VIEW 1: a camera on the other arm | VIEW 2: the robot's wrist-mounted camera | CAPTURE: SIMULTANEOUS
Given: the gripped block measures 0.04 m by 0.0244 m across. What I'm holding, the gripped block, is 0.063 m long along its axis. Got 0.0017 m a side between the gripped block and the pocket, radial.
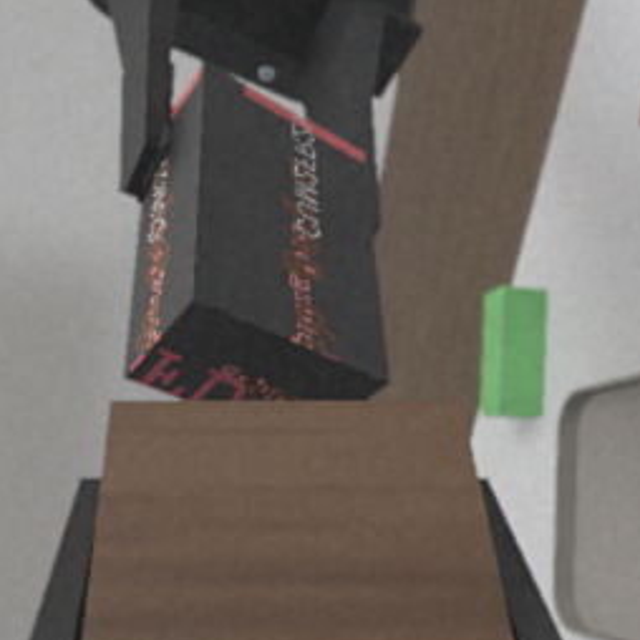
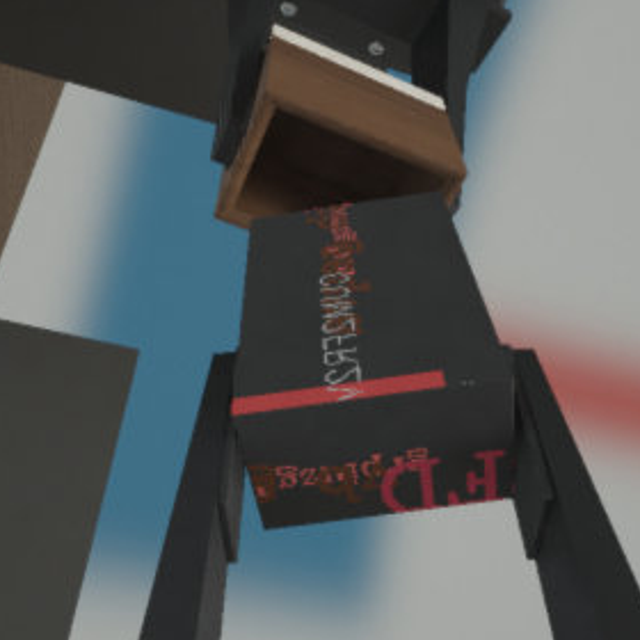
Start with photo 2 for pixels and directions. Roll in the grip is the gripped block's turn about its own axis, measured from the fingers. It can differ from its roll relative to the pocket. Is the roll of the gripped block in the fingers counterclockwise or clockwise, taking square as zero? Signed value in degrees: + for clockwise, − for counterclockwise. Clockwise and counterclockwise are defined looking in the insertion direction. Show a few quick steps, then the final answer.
Across its tip, its midline runs from (261, 268) to (444, 241)
Square in the fingers, that would run from (260, 257) to (444, 252)
So it's rolled about 8° counterclockwise
Answer: -8

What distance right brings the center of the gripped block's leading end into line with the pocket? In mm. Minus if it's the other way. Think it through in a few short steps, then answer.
Tip at (352, 255), pocket at (338, 197)
Gap along the axis ≈ 20.2 mm
Pushed straight in, it lands at (348, 209)
Its miss has a component of 9.0 px right
Scale that way ≈ 4.23 px/mm
Offset = 9.0 / 4.23 = 2.1 mm
Answer: -2.1

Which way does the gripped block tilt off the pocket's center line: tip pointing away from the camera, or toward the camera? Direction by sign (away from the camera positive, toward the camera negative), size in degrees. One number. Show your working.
Tip at (352, 255)
50 mm back along its center line: (372, 403)
If it were straight, that would be at (365, 418)
The difference has a component of 14.2 px toward the camera
At about 4.38 px/mm, that's 14.2 / 4.38 = 3.2 mm
Its rear end leans asin(3.2 / 50) = 4° that way, so its tip points away from the camera
Answer: 4

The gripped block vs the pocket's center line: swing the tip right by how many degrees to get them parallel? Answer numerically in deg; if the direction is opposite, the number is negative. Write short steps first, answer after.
Tip at (352, 255)
50 mm back along its center line: (372, 403)
If it were straight, that would be at (365, 418)
The difference has a component of 7.8 px right
At about 6.09 px/mm, that's 7.8 / 6.09 = 1.3 mm
Its rear end leans asin(1.3 / 50) = 1° that way, so its tip points left
Answer: 1

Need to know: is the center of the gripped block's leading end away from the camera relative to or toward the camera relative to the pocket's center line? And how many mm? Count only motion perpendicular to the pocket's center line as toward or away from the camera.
Away, 3.3 mm

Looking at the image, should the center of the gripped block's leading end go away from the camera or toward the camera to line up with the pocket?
Toward

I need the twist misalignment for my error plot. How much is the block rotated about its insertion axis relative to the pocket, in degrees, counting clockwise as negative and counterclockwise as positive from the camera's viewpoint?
32°

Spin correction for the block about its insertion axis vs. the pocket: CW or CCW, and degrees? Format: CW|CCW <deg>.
CW 32

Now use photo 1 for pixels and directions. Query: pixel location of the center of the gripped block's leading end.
(256, 381)

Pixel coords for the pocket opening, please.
(280, 469)

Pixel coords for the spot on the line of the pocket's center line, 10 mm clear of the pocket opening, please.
(278, 420)

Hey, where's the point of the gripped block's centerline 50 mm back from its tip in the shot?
(255, 189)

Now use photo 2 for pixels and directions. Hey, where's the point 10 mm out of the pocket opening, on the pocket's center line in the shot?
(340, 218)

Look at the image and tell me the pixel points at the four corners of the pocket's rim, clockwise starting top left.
(275, 110), (448, 181), (393, 272), (231, 212)

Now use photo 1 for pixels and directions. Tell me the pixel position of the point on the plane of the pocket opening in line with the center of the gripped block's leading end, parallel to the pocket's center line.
(258, 476)

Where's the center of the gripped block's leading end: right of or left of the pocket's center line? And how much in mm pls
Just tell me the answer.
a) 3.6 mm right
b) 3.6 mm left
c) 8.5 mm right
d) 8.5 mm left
b

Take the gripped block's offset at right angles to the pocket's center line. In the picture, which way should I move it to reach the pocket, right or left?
right
